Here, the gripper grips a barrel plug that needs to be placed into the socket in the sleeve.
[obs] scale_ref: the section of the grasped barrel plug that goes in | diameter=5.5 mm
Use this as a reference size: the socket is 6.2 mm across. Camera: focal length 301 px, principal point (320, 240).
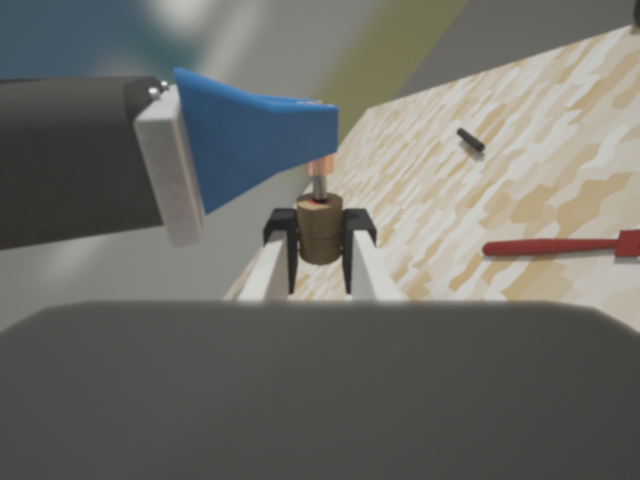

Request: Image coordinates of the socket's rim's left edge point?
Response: (311, 200)
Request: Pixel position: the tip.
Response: (319, 198)
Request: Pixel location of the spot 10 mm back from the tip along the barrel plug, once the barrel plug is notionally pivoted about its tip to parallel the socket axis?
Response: (319, 173)
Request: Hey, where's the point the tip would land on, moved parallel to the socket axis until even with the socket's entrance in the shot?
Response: (319, 198)
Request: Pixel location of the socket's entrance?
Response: (319, 200)
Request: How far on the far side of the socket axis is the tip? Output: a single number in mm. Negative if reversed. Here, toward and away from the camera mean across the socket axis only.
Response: 1.2
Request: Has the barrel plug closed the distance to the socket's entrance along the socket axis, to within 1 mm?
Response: Yes
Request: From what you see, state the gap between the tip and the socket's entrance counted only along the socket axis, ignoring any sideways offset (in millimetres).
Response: 0.1
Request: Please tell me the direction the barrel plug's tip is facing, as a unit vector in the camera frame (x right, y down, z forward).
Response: [0.01, 0.86, 0.50]
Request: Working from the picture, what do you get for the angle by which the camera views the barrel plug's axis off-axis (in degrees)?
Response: 68
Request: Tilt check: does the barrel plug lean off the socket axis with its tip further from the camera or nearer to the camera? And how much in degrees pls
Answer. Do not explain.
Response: 0°
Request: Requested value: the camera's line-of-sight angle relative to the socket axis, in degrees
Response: 67
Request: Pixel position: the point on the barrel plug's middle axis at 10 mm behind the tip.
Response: (319, 173)
